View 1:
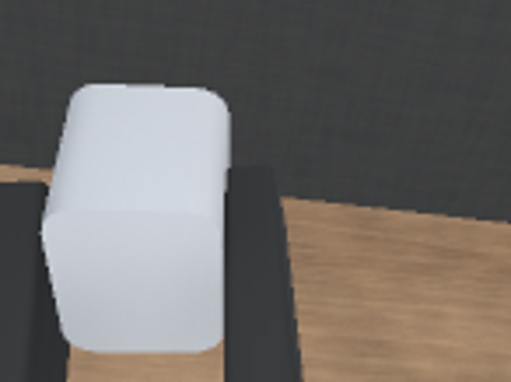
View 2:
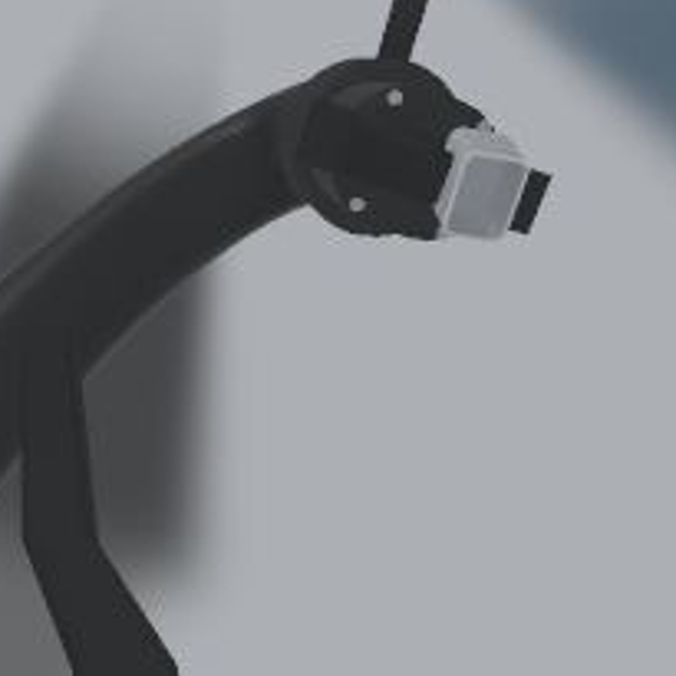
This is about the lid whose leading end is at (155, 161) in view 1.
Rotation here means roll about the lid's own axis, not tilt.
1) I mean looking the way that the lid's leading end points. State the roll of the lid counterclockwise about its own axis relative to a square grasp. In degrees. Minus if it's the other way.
-8

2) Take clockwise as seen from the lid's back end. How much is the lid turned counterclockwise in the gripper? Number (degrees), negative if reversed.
-8

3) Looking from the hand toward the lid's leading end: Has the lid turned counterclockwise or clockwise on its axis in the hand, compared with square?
Clockwise

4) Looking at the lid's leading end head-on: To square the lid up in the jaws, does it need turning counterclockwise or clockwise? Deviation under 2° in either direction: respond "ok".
Clockwise
